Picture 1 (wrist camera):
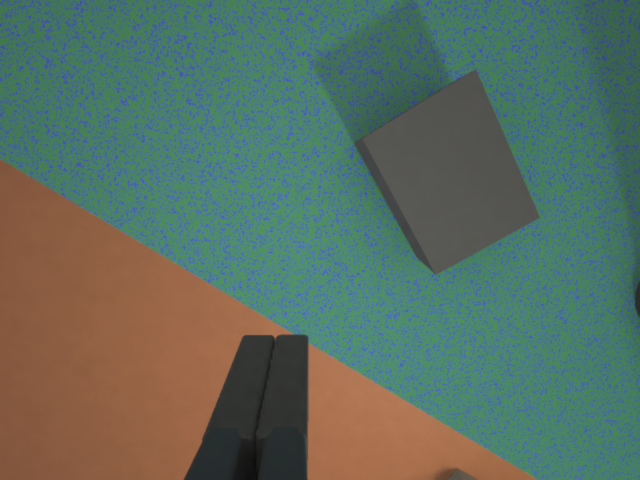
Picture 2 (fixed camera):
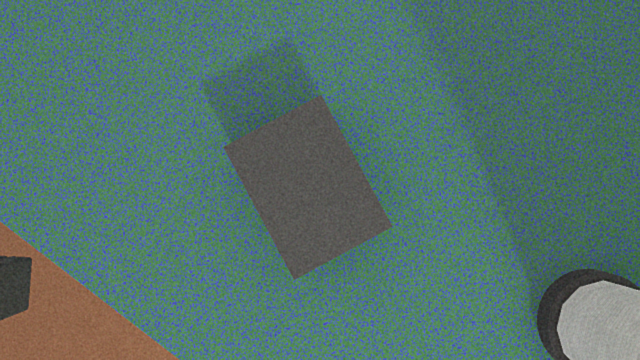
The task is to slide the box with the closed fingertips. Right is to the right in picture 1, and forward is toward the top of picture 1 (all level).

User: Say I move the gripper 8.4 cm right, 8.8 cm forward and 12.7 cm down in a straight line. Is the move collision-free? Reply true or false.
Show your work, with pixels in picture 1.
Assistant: Path of the gripper's tip: [276, 366] to [431, 108]
Height above the table: 19.3 cm to 6.6 cm
Nothing is in the way.
Answer: true
